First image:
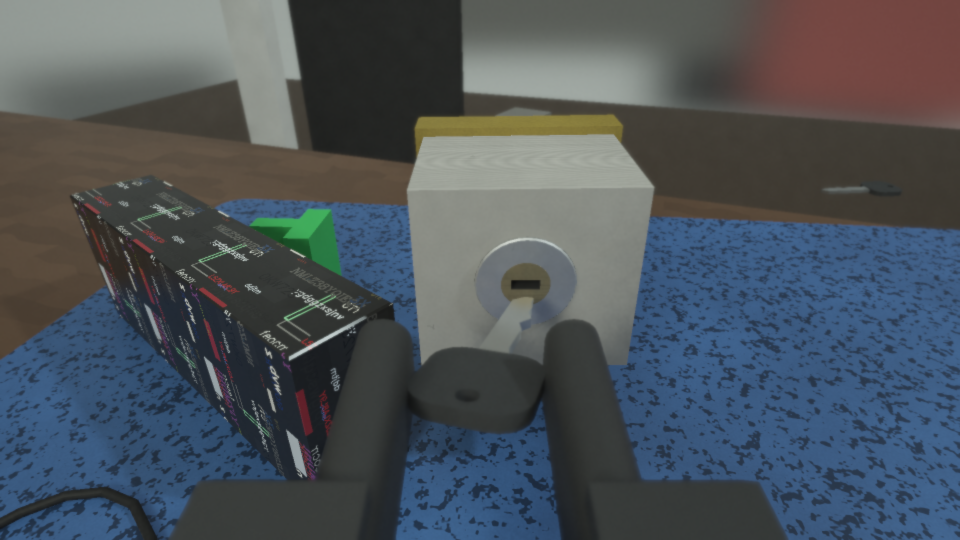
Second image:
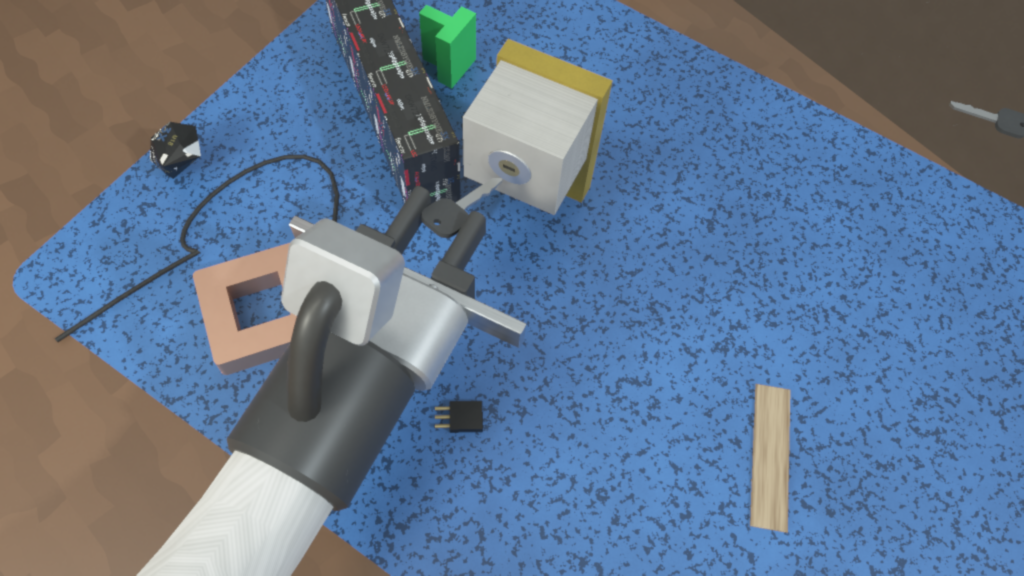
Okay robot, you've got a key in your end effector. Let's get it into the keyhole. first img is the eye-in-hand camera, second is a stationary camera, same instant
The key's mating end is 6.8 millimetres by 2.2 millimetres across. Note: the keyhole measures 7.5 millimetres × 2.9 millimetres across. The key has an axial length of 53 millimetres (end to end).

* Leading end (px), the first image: [529, 301]
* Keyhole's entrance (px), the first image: [525, 284]
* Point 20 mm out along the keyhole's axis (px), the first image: [532, 330]
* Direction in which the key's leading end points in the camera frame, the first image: [0.29, -0.28, 0.92]
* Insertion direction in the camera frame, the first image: [0.00, -0.50, 0.87]
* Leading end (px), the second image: [500, 180]
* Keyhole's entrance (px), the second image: [509, 168]
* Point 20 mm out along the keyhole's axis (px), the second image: [492, 195]
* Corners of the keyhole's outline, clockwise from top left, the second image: [502, 164], [515, 169], [515, 172], [502, 167]
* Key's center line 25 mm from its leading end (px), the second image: [469, 201]
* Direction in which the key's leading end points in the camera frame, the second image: [0.66, -0.52, 0.55]
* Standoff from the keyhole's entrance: 10.1 mm
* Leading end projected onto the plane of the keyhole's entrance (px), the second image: [509, 166]
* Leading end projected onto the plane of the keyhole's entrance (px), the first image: [525, 280]

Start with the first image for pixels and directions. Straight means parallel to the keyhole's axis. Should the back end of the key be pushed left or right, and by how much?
Right, 14°

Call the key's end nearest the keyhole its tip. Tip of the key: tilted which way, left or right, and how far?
14° to the right

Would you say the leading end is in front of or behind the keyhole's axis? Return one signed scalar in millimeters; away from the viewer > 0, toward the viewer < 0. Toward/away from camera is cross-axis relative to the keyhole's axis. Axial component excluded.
-1.3

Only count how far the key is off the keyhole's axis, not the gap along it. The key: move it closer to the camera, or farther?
Farther

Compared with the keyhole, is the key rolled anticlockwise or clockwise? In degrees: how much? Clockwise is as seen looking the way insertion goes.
1 degree clockwise

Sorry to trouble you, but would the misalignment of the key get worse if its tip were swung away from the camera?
Yes

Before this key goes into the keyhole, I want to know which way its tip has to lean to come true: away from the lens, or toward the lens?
Toward the lens
